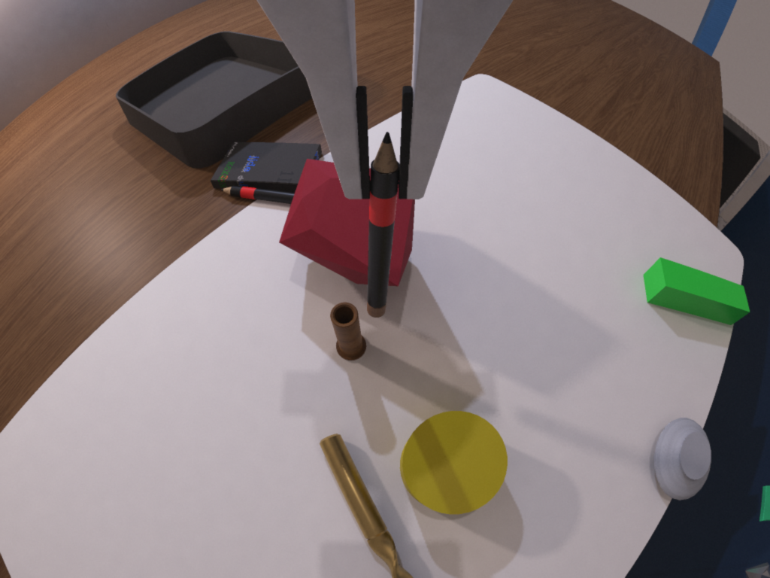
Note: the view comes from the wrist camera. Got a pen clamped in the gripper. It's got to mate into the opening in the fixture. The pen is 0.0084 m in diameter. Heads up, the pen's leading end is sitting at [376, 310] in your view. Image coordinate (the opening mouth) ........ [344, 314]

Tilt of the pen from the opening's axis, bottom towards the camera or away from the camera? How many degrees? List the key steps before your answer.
Bottom at [376, 310]
50 mm back along its center line: [380, 235]
If it were straight, that would be at [373, 244]
The difference has a component of 8.9 px away from the camera
At about 2.37 px/mm, that's 8.9 / 2.37 = 3.8 mm
Its top leans asin(3.8 / 50) = 4° that way, so its bottom points towards the camera
Answer: towards, 4°
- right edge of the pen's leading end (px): [383, 310]
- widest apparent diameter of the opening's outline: 19 px
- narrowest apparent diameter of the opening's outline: 17 px
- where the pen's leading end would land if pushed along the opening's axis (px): [376, 312]
